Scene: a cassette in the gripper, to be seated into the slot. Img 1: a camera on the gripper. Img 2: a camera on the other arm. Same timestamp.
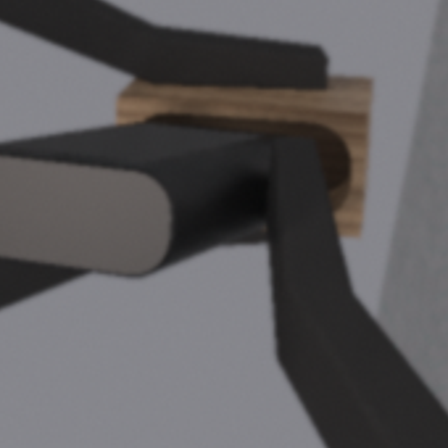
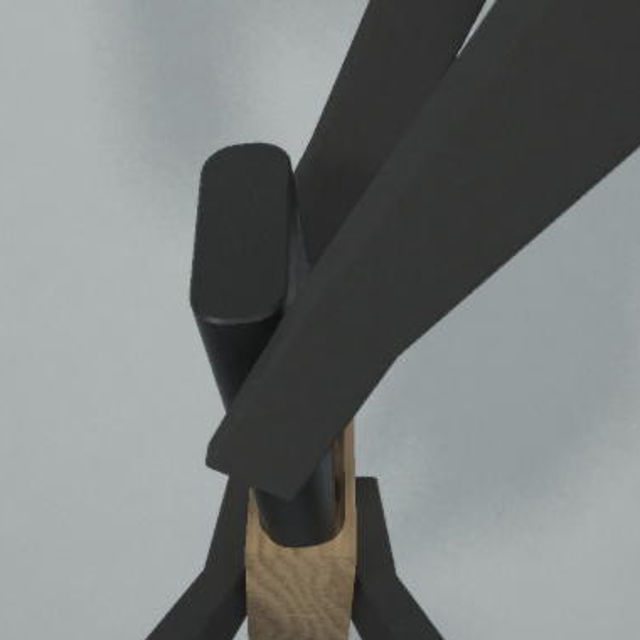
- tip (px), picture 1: (213, 168)

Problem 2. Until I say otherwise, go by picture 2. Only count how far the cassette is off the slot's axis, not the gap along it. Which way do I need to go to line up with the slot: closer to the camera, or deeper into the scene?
Deeper into the scene.

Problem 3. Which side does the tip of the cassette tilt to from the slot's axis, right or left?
right
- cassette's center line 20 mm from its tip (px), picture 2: (281, 388)
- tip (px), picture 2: (300, 470)
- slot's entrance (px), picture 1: (237, 166)
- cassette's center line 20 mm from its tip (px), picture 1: (155, 183)

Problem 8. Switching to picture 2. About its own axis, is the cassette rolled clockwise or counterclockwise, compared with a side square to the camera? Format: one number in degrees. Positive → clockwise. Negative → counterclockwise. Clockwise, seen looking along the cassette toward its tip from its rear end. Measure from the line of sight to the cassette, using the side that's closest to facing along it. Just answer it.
12.5

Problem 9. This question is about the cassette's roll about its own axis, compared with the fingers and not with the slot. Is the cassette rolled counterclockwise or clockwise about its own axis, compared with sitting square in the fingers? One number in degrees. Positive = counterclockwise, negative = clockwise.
-1.9
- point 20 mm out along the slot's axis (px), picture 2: (306, 369)
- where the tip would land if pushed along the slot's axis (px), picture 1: (217, 162)
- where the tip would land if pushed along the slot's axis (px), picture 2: (300, 484)

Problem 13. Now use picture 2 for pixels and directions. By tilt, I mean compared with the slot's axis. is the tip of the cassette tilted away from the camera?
yes

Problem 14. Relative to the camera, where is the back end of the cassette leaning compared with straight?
Toward the camera
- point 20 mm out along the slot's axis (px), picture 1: (217, 210)
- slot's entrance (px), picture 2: (303, 472)
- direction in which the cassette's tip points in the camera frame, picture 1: [0.40, -0.02, 0.92]

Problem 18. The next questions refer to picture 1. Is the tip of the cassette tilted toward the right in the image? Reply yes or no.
yes

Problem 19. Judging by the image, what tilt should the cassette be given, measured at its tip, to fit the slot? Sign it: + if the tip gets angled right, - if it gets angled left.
-11.1°
